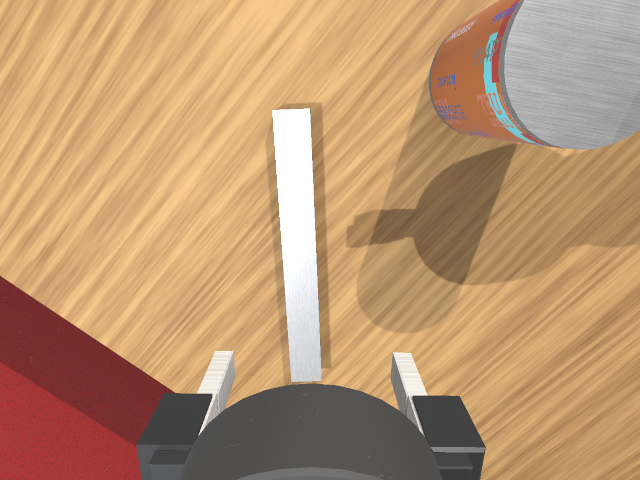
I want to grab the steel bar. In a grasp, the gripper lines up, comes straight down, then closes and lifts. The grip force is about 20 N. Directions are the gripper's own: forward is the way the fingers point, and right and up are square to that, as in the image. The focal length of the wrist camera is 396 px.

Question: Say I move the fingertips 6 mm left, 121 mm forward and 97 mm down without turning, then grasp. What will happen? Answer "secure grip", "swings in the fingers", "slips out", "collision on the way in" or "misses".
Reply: swings in the fingers

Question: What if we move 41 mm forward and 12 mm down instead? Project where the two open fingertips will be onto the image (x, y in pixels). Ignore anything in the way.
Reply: [250, 337] and [376, 338]

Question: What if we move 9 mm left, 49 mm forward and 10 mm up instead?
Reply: [234, 293] and [359, 295]

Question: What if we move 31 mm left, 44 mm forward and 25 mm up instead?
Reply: [189, 271] and [320, 273]

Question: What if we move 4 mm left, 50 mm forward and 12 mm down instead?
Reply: [246, 328] and [367, 330]
